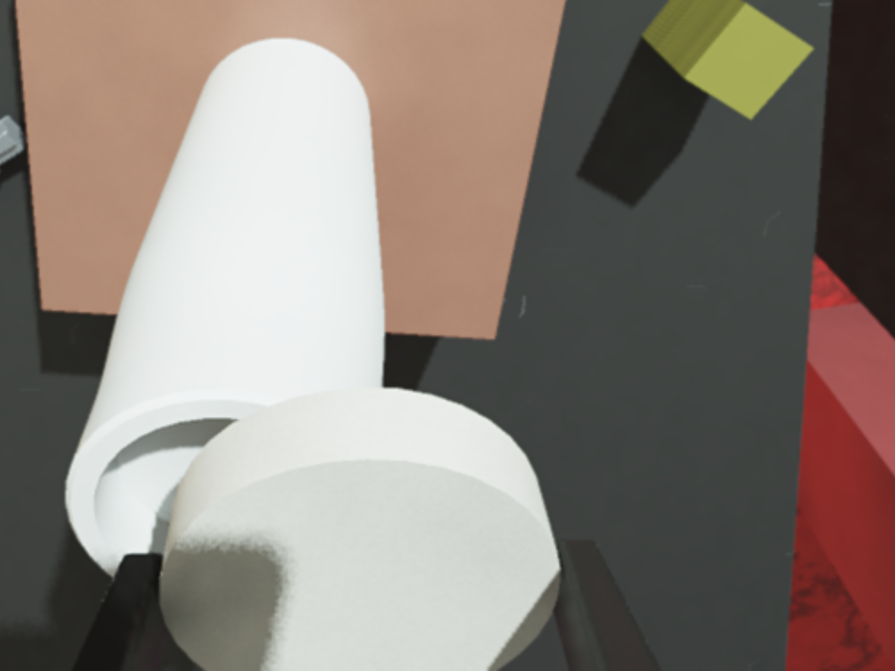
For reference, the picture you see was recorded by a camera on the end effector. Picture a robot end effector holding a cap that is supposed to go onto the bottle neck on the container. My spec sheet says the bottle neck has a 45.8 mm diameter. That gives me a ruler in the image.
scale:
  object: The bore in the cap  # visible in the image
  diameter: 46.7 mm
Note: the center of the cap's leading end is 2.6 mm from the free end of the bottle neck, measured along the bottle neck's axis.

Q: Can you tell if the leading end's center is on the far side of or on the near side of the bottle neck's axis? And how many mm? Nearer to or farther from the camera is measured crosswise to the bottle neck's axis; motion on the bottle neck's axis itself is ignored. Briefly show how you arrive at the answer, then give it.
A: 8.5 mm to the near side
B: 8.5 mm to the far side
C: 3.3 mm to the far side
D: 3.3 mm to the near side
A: Leading end at [357, 520], bottle neck at [225, 515]
Gap along the axis ≈ 2.6 mm
Pushed straight on, it lands at [357, 505]
Its miss has a component of 16.0 px to the near side
Scale that way ≈ 4.9 px/mm
Offset = 16.0 / 4.9 = 3.3 mm
Answer: D
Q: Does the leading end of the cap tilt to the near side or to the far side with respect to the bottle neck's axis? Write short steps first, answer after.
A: If it were straight, the cap would be seen about 51° from end-on
It's seen about 53° from end-on
Its rear end leans 53 - 51 = 2° to the far side, so its leading end points to the near side
Answer: Near side
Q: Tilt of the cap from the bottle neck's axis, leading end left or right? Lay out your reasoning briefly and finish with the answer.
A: Leading end at [357, 520]
10 mm back along its center line: [360, 588]
If it were straight, that would be at [358, 586]
The difference has a component of 2.3 px right
At about 7.68 px/mm, that's 2.3 / 7.68 = 0.3 mm
Its rear end leans asin(0.3 / 10) = 2° that way, so its leading end points left
Answer: Left
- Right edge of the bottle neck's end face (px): [376, 522]
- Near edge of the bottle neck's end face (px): [226, 399]
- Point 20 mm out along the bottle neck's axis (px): [204, 653]
